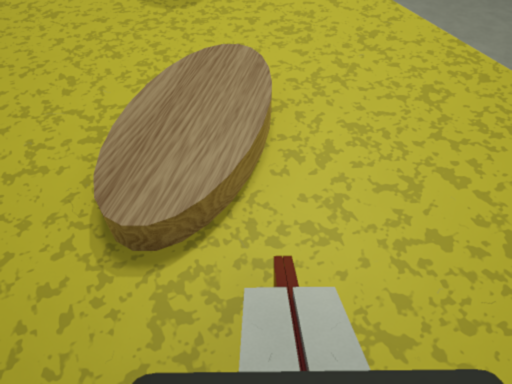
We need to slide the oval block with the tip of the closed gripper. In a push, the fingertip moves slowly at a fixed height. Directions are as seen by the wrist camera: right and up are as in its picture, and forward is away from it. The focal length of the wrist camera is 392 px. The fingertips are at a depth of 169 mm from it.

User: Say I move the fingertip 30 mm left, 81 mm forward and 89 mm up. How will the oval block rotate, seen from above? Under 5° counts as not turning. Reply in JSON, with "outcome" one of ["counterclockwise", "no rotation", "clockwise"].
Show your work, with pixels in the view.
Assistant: The push goes from (282, 276) to (227, 109).
In the view, it goes mostly up.
The center of mass is at (196, 126). Projected to the push's height, it's at (195, 121).
The push's line passes right of the center of mass.
Pushing up, right of the center of mass, turns it counterclockwise.
Answer: {"outcome": "counterclockwise"}
